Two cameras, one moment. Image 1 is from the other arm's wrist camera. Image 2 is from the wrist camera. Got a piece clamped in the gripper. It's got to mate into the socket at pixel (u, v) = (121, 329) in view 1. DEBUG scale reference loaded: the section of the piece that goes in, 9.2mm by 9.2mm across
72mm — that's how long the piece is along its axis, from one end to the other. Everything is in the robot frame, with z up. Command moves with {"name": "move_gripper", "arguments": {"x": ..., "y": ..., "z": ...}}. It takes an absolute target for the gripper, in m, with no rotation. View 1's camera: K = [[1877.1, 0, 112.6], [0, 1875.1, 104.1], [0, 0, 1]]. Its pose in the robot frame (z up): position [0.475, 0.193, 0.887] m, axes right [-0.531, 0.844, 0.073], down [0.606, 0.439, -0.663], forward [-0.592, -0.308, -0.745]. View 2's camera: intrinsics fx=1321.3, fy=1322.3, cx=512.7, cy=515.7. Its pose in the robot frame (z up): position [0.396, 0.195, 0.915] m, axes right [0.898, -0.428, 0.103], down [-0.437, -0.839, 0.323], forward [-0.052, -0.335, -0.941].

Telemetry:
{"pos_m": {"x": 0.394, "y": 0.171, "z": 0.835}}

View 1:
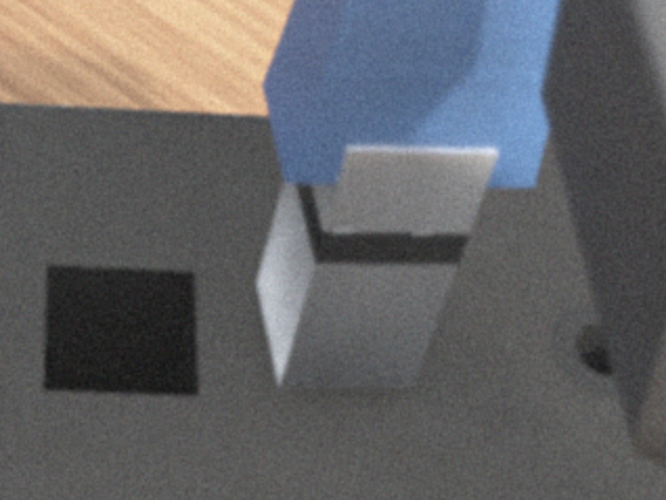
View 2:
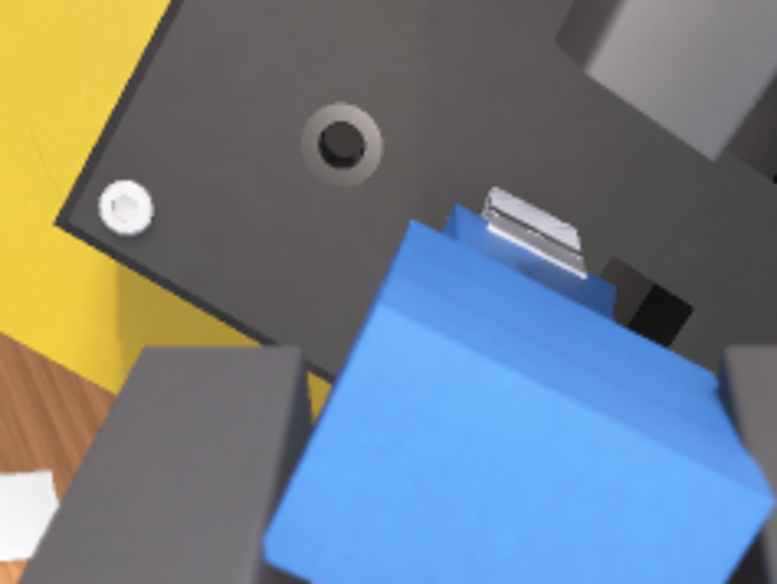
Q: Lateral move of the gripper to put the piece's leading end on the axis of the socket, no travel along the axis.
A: {"name": "move_gripper", "arguments": {"x": 0.401, "y": 0.158, "z": 0.835}}
